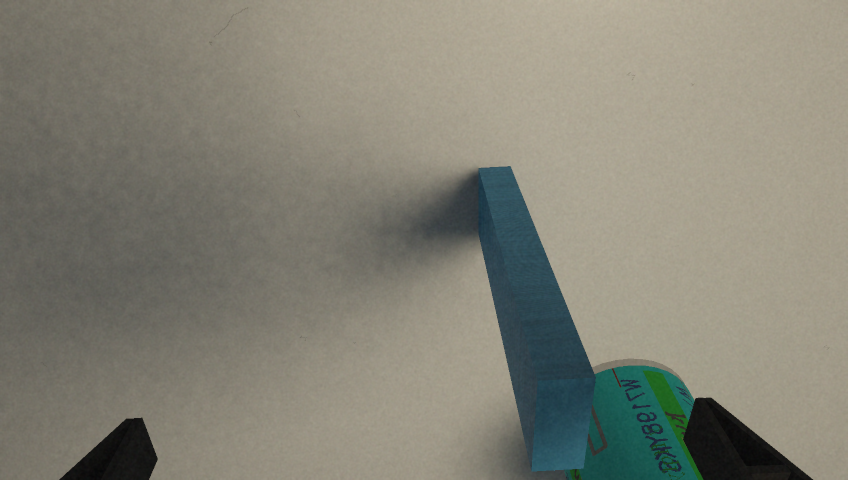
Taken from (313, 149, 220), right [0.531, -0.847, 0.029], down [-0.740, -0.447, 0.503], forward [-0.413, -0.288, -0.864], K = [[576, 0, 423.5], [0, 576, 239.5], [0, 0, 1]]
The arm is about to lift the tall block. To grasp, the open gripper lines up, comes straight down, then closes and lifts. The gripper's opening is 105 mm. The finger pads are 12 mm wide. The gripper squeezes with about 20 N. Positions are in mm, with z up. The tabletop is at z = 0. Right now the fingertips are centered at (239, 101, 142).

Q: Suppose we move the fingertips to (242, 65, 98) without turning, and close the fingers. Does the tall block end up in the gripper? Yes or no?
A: Yes
